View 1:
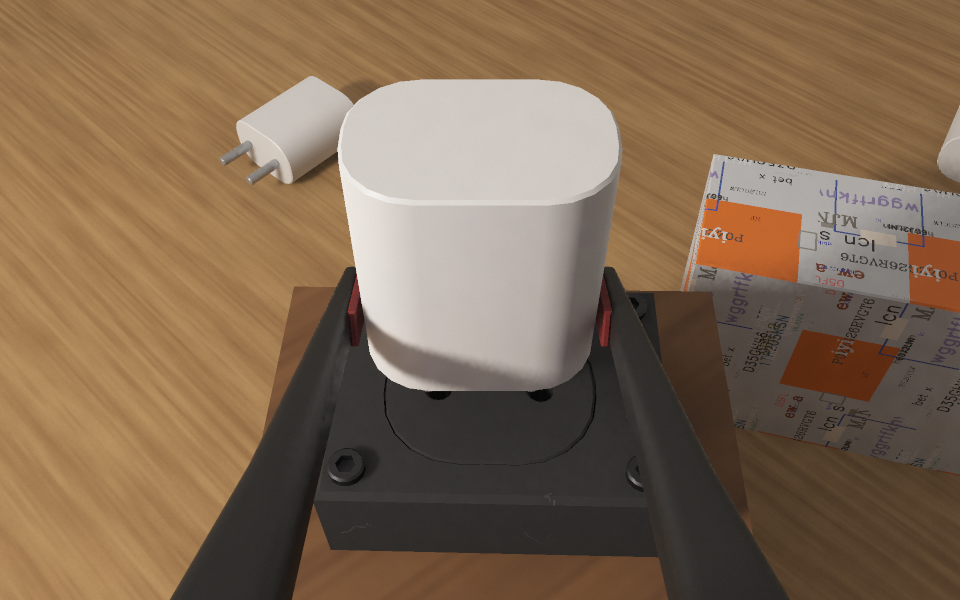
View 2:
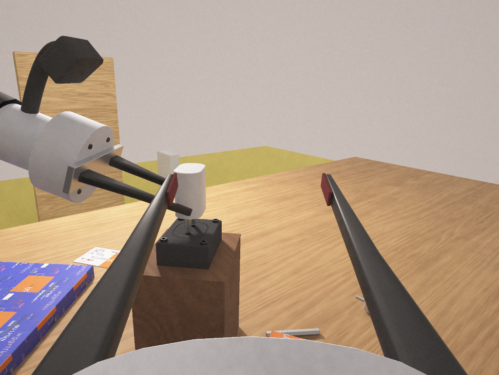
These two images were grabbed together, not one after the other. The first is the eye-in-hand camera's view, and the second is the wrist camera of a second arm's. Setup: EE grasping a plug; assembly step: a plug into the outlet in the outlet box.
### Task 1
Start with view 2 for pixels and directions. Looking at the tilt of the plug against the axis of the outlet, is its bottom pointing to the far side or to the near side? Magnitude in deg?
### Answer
far side, 1°
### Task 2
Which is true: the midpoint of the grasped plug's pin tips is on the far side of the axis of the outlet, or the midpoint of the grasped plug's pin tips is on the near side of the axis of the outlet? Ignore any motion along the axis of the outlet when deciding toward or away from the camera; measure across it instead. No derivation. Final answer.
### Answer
far side
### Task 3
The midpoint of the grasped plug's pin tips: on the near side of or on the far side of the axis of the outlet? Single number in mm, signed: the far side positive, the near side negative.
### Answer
2
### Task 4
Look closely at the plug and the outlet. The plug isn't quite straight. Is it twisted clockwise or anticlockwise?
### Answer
anticlockwise
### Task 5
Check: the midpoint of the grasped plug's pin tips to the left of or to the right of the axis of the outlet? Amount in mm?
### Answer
right, 1 mm
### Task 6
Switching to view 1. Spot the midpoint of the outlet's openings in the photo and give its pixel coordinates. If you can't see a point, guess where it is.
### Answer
[489, 388]
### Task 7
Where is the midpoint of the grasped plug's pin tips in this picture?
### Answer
[479, 383]
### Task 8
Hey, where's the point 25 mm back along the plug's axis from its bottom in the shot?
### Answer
[479, 298]
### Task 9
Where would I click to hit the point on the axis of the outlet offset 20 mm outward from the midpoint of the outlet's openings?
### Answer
[488, 323]
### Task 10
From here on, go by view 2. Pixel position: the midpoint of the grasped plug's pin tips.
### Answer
[191, 227]
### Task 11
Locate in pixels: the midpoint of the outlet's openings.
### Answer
[190, 229]
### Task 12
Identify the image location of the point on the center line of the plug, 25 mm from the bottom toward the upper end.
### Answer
[190, 203]
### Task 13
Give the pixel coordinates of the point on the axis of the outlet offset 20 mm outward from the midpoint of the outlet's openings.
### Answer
[190, 210]
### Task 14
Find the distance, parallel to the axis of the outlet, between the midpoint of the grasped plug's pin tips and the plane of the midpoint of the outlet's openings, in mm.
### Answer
2 mm
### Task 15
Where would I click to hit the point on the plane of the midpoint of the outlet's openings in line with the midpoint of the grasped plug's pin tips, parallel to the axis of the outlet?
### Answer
[191, 229]
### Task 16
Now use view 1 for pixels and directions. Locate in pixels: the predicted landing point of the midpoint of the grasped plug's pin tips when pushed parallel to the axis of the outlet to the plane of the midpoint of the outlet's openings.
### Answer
[480, 387]
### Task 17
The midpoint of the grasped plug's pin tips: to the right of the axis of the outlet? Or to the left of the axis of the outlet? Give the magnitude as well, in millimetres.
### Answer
left, 2 mm
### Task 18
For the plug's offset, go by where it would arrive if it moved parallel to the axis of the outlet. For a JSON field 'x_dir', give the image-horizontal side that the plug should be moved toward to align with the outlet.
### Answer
right
